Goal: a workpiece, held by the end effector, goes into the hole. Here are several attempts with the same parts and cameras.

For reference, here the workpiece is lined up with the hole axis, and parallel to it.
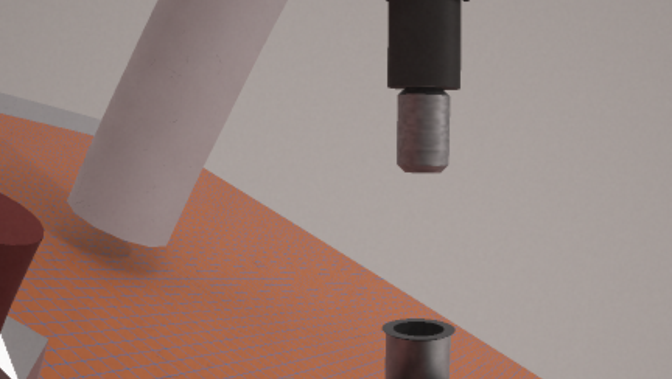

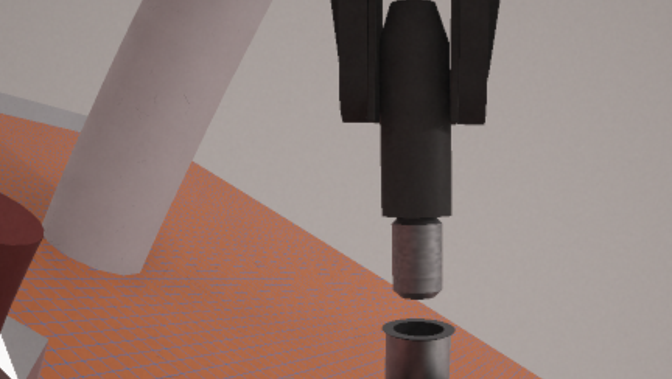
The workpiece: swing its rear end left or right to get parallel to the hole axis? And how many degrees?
2 degrees right

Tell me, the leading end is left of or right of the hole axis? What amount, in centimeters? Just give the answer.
0.03 cm left

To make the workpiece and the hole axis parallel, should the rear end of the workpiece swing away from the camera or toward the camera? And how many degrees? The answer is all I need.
3 degrees toward

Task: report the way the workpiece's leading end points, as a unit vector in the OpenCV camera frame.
[0.02, 0.98, 0.19]

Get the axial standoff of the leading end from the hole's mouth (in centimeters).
0.54

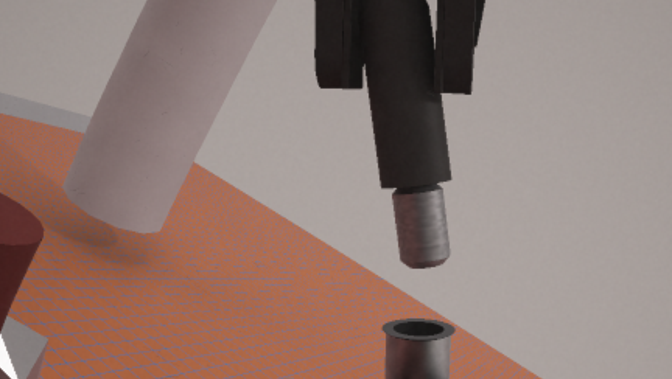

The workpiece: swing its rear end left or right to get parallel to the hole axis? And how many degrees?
8 degrees right

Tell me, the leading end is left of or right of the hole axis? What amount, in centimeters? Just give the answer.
0.10 cm right

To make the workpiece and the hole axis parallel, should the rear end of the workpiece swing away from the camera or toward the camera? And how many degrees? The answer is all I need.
0 degrees

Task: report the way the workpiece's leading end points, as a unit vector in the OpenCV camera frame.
[0.13, 0.96, 0.23]

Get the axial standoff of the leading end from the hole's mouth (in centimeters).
1.11

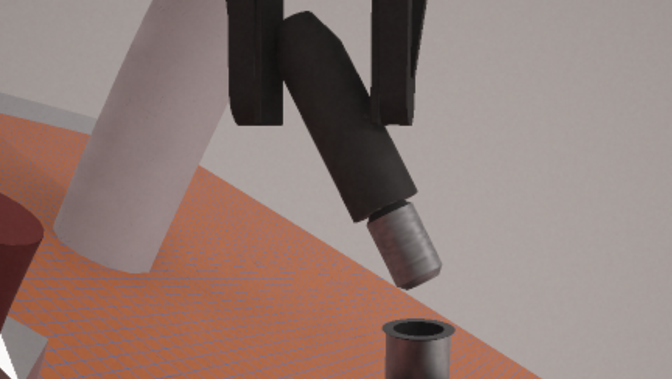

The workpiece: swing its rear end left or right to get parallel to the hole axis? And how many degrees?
27 degrees right

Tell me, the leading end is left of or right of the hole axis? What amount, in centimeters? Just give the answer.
0.05 cm right

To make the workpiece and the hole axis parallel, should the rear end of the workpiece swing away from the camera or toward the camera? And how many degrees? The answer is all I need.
9 degrees toward

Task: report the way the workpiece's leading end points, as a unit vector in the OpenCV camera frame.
[0.44, 0.90, 0.06]

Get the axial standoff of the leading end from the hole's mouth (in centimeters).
0.86

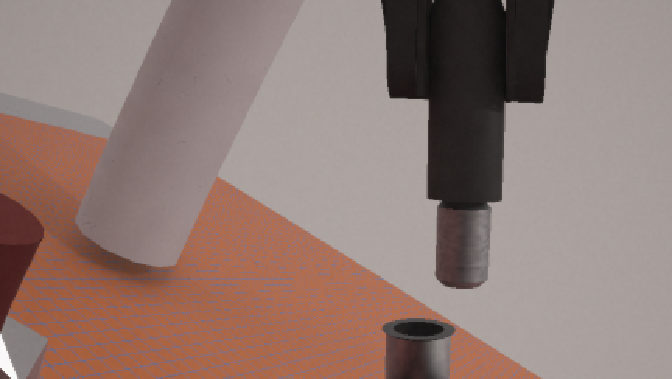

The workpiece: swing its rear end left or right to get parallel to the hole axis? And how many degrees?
0 degrees

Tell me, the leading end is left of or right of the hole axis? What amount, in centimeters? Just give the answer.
0.69 cm right

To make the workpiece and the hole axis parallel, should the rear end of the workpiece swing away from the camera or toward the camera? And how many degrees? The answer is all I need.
0 degrees

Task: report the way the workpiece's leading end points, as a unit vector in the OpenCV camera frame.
[-0.01, 0.97, 0.25]

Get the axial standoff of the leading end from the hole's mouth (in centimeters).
0.92
